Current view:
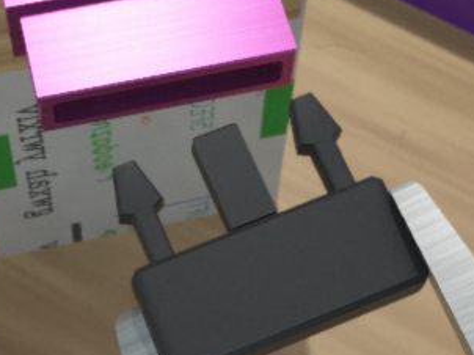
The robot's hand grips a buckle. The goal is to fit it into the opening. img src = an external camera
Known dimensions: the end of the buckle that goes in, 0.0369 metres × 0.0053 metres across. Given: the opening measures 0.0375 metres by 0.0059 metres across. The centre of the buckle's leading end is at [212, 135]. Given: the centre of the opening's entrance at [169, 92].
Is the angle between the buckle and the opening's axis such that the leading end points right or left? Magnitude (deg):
Left, 8°
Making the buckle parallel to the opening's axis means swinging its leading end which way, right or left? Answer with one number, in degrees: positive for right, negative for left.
8
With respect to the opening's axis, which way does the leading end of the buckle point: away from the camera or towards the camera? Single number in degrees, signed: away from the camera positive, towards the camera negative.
-11
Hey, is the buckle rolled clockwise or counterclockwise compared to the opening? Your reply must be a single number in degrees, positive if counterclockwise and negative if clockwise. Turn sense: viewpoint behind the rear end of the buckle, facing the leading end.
3
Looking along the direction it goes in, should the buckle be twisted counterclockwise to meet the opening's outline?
No.
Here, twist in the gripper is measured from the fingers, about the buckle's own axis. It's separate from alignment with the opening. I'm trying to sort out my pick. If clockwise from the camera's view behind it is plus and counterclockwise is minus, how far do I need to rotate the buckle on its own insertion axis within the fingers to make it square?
-12°
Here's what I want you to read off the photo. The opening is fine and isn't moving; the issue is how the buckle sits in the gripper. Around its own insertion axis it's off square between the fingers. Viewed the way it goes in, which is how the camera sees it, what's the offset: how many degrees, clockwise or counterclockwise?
12 degrees clockwise
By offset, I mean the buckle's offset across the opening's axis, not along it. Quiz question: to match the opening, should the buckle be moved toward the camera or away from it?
Away from it
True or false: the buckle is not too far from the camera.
True
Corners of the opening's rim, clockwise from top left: [52, 104], [283, 60], [280, 80], [54, 124]
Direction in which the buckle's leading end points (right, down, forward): [-0.38, -0.86, 0.34]
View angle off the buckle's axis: 71°
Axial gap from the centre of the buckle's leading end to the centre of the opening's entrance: 11.5 mm
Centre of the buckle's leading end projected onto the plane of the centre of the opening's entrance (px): [195, 75]
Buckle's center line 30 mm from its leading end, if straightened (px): [263, 310]
